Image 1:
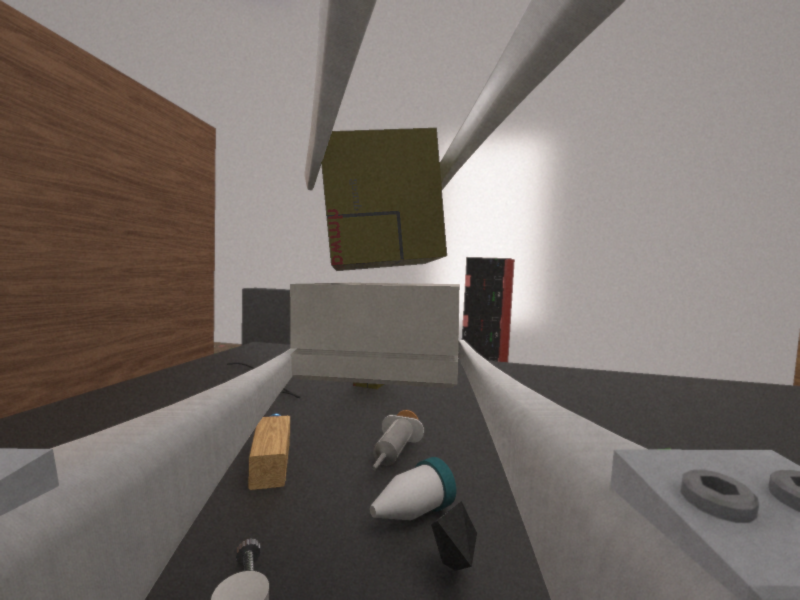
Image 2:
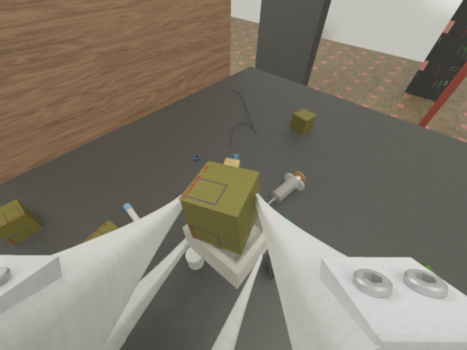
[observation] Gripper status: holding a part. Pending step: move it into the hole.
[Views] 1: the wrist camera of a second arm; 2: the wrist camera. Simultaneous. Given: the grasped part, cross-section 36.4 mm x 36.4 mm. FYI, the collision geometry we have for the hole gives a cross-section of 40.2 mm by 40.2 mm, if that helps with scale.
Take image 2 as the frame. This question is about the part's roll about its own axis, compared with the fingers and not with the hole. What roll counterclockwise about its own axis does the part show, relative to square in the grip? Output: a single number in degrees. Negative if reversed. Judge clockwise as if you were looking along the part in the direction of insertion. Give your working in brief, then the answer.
Across its leading end, its midline runs from [205, 217] to [250, 231]
Square in the fingers, that would run from [202, 225] to [252, 223]
So it's rolled about 23° clockwise
Answer: -23
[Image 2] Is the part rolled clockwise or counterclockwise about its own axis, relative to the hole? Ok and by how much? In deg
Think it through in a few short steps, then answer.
Across its leading end, its midline runs from [205, 217] to [250, 231]
Matched to the hole, that would run from [209, 212] to [247, 237]
So it's rolled about 17° counterclockwise
Answer: 17 degrees counterclockwise
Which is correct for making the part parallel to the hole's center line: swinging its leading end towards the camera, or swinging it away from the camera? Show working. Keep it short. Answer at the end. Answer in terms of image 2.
Leading end at [227, 224]
30 mm back along its center line: [222, 196]
If it were straight, that would be at [226, 198]
The difference has a component of 2.6 px away from the camera
At about 1.28 px/mm, that's 2.6 / 1.28 = 2.0 mm
Its back end leans asin(2.0 / 30) = 4° that way, so its leading end points towards the camera
Answer: away
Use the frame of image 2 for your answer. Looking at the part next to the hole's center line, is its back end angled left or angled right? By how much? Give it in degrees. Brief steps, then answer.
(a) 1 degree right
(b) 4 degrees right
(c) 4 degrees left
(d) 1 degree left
Leading end at [227, 224]
30 mm back along its center line: [222, 196]
If it were straight, that would be at [226, 198]
The difference has a component of 3.6 px left
At about 1.61 px/mm, that's 3.6 / 1.61 = 2.2 mm
Its back end leans asin(2.2 / 30) = 4° that way, so its leading end points right
Answer: c
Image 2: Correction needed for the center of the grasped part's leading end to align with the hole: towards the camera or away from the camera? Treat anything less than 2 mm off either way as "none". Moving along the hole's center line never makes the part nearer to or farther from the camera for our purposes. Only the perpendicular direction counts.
away
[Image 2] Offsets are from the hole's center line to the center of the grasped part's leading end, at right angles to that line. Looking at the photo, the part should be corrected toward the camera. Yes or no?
No
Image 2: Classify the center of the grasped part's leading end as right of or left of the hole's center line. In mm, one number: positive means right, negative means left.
-4.0
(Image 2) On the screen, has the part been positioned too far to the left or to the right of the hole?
It has been positioned too far to the left.
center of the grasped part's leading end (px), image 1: [385, 264]
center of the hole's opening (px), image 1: [388, 284]
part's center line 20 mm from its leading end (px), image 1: [380, 208]
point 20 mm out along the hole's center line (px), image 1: [388, 230]
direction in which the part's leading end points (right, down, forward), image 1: [0.09, 1.00, 0.04]
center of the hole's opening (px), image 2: [232, 223]
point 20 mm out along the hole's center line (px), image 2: [232, 208]
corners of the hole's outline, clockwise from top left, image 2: [194, 226], [229, 194], [269, 220], [236, 261]
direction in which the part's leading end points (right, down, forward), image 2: [0.07, 0.74, 0.67]
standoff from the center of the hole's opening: 7.0 mm
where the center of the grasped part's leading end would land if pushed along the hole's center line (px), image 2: [227, 229]
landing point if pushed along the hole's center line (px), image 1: [385, 284]
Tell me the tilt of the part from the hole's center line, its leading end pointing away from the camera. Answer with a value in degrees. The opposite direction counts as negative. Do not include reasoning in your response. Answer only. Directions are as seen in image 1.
-1
